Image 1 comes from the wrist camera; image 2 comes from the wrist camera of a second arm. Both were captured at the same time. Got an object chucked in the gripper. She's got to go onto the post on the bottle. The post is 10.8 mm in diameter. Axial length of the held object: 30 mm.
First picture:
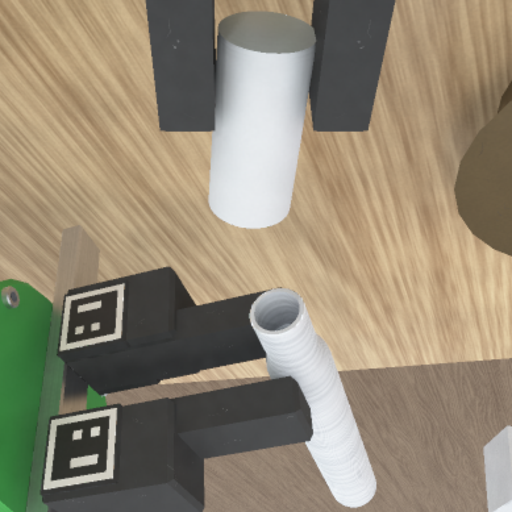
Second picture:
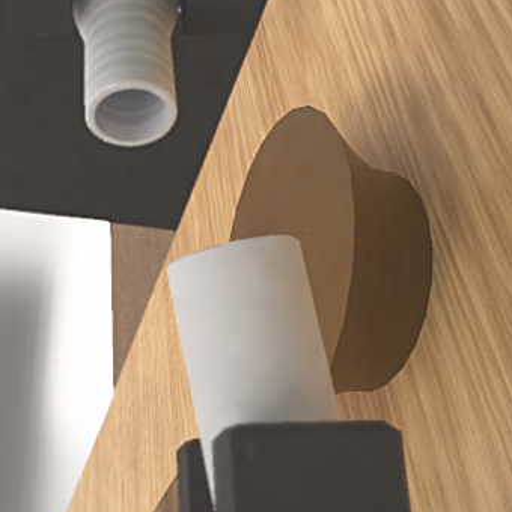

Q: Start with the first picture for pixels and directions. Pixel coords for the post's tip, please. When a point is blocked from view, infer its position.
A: (276, 310)
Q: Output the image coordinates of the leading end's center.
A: (249, 204)
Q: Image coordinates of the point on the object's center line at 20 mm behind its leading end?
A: (260, 97)
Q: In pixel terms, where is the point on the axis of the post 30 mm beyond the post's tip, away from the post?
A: (230, 206)
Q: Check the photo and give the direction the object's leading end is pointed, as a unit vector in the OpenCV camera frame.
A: [-0.08, 0.69, 0.71]
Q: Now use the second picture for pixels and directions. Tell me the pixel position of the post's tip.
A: (131, 116)
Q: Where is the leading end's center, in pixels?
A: (231, 254)
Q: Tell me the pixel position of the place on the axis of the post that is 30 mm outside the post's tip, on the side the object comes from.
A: (142, 342)
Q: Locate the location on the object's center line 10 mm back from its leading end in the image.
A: (251, 346)
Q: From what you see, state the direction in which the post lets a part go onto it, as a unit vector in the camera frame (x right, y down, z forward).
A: [-0.03, -0.85, 0.52]
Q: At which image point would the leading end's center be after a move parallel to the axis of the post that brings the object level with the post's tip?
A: (214, 119)
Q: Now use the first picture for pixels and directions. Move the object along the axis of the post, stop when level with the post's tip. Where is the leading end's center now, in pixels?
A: (275, 268)
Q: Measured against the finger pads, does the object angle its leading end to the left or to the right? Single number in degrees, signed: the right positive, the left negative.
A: -4
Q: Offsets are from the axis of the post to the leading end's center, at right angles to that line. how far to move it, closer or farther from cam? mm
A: closer, 9.5 mm
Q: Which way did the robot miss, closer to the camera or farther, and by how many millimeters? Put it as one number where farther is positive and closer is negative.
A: +9.5 mm
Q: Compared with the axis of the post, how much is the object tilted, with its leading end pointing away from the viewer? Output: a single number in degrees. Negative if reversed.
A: -5
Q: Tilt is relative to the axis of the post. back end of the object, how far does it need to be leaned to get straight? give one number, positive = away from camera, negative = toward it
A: -5°
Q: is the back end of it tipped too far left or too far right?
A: right
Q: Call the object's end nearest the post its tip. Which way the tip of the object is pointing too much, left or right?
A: It points too much to the left.
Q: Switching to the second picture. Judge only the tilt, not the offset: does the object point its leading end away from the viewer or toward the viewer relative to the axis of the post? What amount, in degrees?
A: 22° toward
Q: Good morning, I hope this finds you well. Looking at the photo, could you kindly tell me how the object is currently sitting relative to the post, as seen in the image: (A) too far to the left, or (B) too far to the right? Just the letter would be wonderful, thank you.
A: B
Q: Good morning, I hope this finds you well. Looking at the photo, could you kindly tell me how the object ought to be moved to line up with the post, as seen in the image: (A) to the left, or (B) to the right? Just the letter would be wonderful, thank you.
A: A
